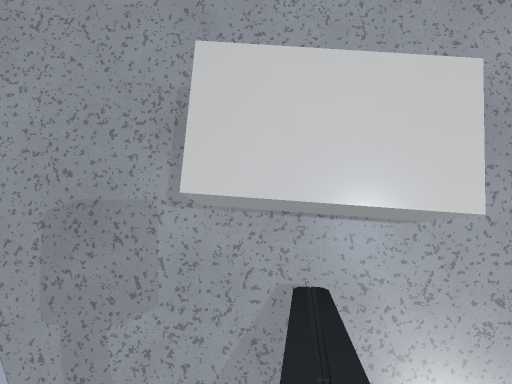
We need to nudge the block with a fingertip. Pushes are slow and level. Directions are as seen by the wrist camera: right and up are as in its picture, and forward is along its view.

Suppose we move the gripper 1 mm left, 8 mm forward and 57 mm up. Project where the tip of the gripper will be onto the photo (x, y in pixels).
(304, 151)

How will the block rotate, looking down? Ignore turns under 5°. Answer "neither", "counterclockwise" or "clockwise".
clockwise
